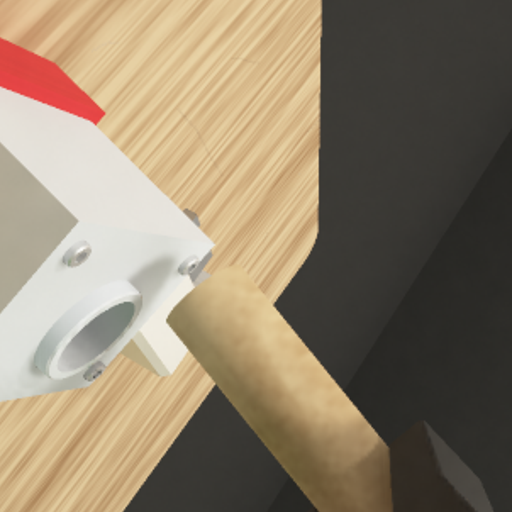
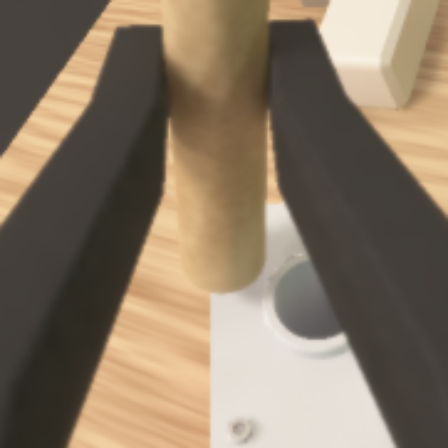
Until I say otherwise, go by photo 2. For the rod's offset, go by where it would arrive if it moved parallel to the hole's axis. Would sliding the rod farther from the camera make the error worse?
Yes
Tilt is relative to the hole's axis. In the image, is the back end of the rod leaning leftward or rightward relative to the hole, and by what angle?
Rightward, 7°
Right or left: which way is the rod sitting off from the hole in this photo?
left
